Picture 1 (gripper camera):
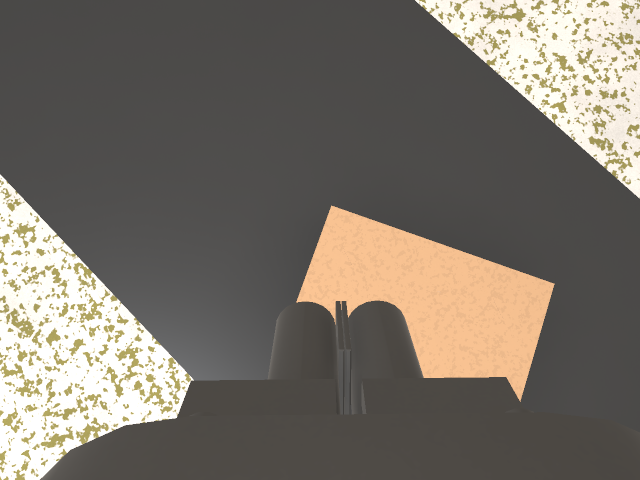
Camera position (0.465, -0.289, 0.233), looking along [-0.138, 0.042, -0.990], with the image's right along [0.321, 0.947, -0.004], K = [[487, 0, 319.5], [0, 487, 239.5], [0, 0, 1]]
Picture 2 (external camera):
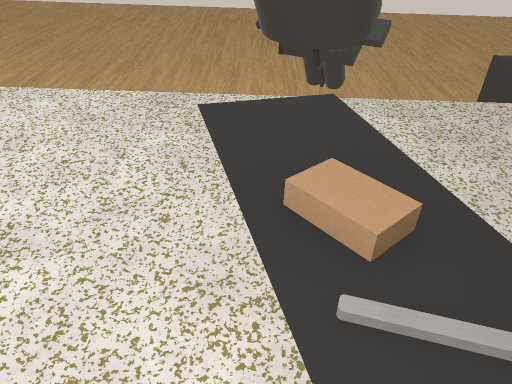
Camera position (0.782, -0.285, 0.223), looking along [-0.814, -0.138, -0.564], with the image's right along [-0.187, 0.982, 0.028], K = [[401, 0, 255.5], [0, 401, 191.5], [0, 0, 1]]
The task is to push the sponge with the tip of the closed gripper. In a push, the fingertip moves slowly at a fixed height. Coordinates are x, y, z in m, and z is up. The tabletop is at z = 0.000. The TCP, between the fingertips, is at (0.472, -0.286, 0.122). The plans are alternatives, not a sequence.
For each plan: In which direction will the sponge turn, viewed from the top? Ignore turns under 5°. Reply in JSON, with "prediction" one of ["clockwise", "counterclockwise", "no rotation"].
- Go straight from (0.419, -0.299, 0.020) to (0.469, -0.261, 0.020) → {"prediction": "no rotation"}
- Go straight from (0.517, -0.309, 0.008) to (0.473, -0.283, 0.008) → {"prediction": "clockwise"}
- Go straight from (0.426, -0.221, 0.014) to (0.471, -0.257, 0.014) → {"prediction": "counterclockwise"}
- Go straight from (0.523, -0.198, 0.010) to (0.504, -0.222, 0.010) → {"prediction": "no rotation"}
